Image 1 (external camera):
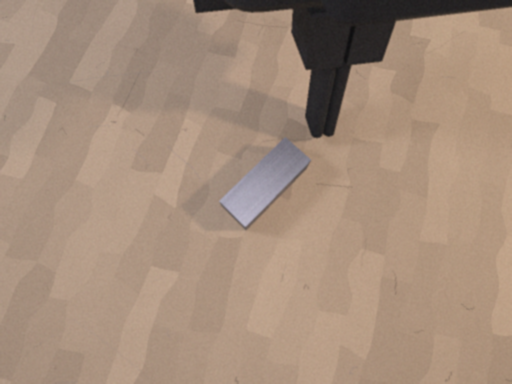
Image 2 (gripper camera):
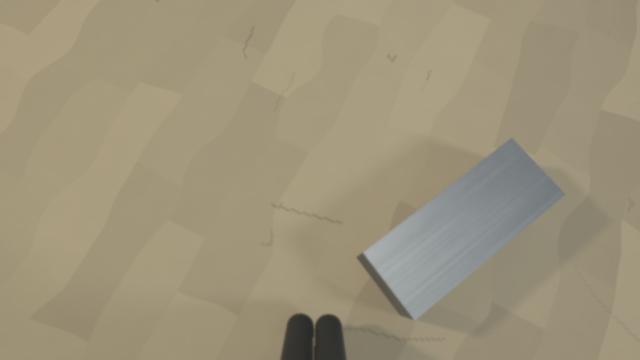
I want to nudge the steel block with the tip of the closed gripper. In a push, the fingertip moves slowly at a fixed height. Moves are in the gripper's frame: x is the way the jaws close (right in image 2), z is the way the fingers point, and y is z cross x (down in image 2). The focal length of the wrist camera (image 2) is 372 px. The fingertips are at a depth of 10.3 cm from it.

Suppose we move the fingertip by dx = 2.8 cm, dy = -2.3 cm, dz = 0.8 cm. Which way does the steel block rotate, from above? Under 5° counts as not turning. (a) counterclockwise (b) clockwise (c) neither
c
